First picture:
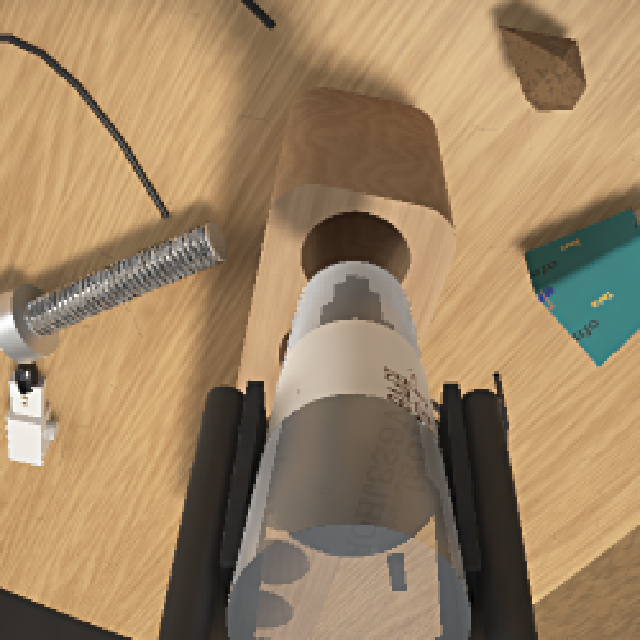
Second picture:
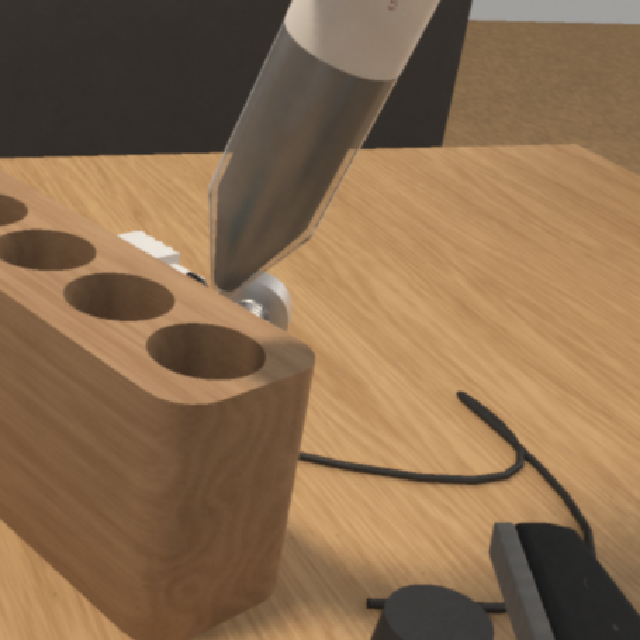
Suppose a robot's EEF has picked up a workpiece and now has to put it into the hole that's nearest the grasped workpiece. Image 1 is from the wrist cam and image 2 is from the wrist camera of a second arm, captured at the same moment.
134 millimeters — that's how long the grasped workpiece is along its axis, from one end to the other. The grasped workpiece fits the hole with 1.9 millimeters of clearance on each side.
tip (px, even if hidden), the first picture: (354, 289)
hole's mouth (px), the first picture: (355, 259)
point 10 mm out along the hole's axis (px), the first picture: (355, 279)
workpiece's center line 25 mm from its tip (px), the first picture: (353, 319)
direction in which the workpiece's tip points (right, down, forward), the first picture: [0.07, -0.37, 0.92]
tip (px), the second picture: (223, 286)
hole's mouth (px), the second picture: (206, 350)
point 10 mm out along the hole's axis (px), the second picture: (210, 314)
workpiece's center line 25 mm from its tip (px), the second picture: (263, 204)
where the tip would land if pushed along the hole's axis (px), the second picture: (214, 353)
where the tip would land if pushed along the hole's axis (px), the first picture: (355, 251)
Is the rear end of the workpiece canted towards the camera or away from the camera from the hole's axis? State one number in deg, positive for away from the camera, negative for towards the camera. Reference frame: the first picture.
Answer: -19.1
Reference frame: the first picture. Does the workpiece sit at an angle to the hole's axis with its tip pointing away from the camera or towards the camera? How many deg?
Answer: 19.1° away
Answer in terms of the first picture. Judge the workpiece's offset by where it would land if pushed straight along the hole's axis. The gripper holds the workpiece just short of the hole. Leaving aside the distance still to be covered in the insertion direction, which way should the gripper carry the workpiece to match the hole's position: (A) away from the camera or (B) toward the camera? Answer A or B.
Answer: A
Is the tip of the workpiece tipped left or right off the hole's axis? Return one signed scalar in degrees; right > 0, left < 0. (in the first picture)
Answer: -0.3
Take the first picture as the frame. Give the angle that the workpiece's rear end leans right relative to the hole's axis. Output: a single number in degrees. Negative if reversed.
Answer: 0.3
